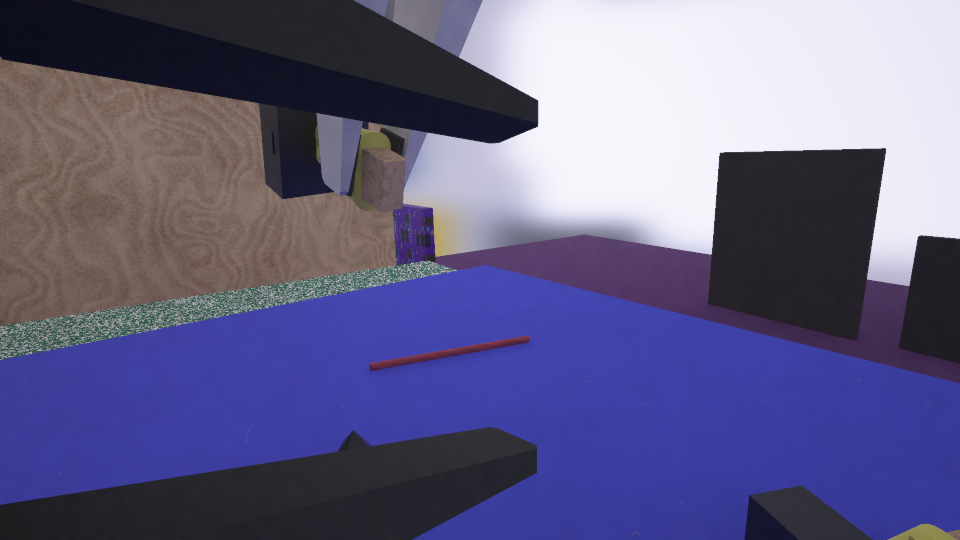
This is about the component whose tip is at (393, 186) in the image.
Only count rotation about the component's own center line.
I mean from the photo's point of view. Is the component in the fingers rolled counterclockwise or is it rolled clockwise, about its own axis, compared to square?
counterclockwise
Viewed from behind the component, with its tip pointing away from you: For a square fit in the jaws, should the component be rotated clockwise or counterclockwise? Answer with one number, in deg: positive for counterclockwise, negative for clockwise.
8
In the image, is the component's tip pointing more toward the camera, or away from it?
toward
